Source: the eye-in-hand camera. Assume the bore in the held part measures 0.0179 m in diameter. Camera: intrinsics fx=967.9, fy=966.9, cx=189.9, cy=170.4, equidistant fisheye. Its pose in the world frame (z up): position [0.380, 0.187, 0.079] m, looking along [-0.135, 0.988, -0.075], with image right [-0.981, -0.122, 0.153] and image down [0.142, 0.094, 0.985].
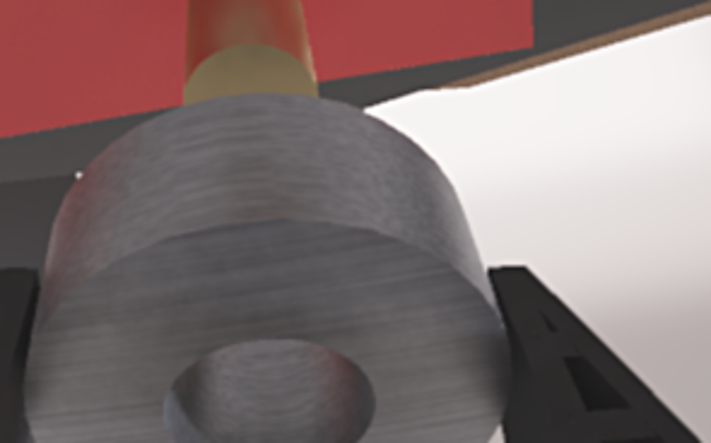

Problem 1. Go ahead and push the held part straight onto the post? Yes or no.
Yes. It's lined up and straight, so slide it straight on.
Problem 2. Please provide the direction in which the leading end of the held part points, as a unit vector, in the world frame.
[-0.20, 0.76, -0.62]
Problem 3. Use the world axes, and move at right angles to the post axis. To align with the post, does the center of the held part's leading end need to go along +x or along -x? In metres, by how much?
0.000 m
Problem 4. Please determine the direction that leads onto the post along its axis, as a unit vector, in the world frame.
[-0.21, 0.76, -0.62]
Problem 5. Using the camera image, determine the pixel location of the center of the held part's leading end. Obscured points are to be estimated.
x=260, y=274
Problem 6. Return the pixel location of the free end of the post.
x=250, y=104
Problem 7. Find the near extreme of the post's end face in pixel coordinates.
x=246, y=44
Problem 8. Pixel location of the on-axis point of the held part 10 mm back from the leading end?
x=265, y=347
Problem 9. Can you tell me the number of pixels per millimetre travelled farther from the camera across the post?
6.9
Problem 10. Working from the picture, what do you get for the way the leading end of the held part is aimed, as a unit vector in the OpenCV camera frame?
[0.01, -0.57, 0.82]
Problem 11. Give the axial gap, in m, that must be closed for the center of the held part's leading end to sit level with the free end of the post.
0.032 m
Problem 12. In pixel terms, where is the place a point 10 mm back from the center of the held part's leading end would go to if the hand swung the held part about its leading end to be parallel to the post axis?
x=265, y=347
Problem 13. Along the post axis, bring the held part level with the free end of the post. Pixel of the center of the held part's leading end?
x=249, y=106
